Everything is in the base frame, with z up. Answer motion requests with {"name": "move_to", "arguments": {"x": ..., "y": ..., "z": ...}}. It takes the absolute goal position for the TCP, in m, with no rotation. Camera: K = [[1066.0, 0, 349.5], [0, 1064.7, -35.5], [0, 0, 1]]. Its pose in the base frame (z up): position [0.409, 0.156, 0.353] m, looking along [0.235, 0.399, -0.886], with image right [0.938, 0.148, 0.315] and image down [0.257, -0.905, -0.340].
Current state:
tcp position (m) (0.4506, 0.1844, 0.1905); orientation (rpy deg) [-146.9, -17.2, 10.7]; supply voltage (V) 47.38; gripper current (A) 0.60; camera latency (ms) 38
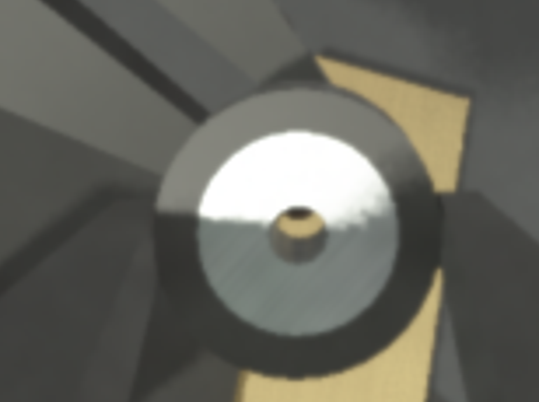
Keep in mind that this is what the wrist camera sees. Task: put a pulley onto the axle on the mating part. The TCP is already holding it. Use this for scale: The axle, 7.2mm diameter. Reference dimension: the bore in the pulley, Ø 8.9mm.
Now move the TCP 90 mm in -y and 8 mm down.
{"name": "move_to", "arguments": {"x": 0.4506, "y": 0.0944, "z": 0.1825}}
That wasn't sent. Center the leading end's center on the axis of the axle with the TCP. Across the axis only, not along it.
{"name": "move_to", "arguments": {"x": 0.4500, "y": 0.1849, "z": 0.1906}}
